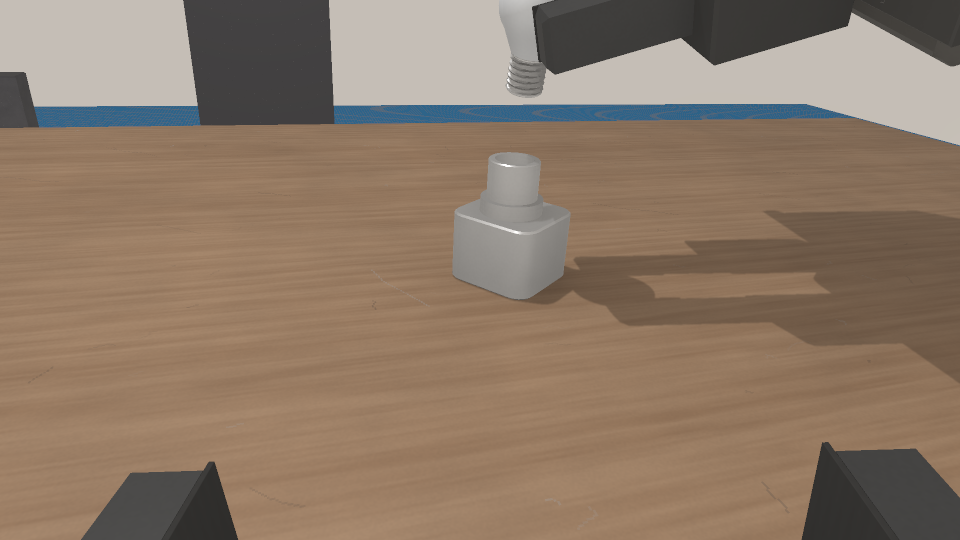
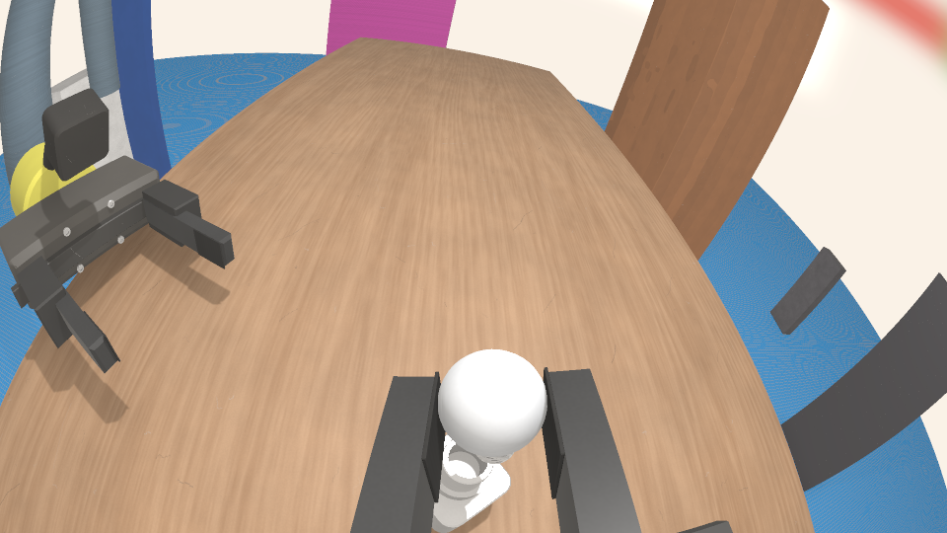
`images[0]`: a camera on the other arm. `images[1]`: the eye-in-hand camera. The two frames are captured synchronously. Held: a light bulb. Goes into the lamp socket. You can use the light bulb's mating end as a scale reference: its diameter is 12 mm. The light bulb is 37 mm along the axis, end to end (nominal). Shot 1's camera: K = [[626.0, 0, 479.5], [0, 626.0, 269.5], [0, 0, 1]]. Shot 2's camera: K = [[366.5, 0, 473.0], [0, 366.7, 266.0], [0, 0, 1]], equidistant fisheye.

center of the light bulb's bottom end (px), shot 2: [494, 444]
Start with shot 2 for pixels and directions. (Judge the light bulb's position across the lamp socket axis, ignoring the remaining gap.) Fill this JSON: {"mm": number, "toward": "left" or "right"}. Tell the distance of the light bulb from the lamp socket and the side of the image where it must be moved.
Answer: {"mm": 2.8, "toward": "left"}
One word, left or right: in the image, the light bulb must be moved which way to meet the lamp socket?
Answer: left
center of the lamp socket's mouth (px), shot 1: [514, 158]
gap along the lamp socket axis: 21.4 mm
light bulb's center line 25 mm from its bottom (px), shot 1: [537, 9]
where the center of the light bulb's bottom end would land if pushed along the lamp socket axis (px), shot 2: [477, 465]
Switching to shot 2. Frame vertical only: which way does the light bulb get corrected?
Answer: Toward the top
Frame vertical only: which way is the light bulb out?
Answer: Toward the bottom
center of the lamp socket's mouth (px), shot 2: [468, 459]
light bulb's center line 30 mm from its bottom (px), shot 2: [492, 394]
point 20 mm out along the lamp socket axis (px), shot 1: [519, 96]
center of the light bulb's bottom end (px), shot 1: [523, 90]
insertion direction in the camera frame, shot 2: [-0.21, 0.72, 0.66]
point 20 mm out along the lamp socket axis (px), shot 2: [483, 438]
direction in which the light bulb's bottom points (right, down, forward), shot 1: [-0.12, 0.75, 0.65]
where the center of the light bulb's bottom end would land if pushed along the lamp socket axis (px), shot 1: [518, 156]
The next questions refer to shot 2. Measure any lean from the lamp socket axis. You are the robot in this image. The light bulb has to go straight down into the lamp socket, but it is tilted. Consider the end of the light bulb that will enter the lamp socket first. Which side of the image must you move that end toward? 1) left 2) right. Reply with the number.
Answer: 1
